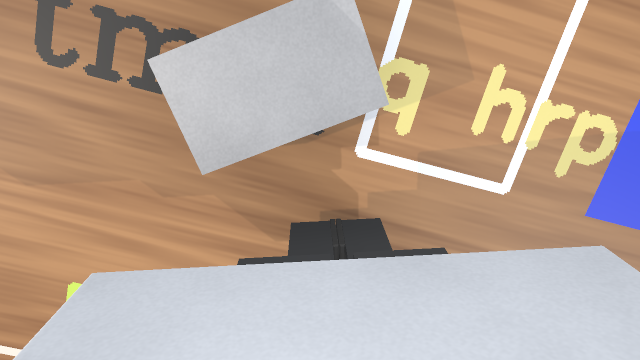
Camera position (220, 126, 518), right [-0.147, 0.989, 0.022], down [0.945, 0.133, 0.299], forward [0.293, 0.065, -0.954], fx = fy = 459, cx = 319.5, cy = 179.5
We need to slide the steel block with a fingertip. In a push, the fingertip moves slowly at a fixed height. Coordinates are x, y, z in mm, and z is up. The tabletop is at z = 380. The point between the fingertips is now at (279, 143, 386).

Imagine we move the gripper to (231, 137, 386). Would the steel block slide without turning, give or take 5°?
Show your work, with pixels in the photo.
The push goes from (336, 240) to (342, 84).
In the photo, it goes mostly up.
The center of mass is at (274, 78).
The push's line passes right of the center of mass.
Pushing up, right of the center of mass, turns it counterclockwise.
Answer: No.
